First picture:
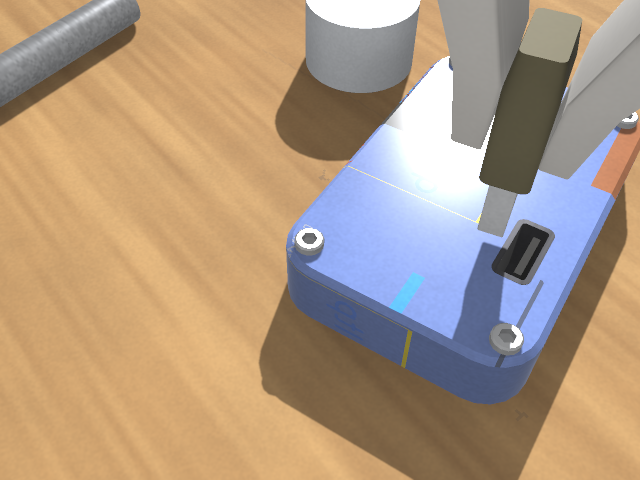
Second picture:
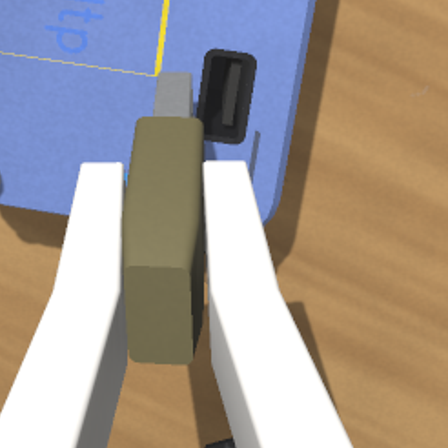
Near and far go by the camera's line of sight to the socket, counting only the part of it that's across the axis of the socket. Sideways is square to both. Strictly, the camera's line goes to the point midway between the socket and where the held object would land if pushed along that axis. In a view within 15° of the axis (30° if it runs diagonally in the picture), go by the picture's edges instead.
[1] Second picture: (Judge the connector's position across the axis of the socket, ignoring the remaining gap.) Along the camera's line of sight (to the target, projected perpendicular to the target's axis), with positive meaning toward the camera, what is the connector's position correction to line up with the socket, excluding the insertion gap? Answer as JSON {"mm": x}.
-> {"mm": -1.2}
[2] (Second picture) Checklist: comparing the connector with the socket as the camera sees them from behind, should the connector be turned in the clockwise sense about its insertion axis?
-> Yes
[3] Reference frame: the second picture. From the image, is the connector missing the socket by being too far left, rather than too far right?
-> Yes
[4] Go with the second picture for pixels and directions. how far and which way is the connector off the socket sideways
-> 6.5 mm left
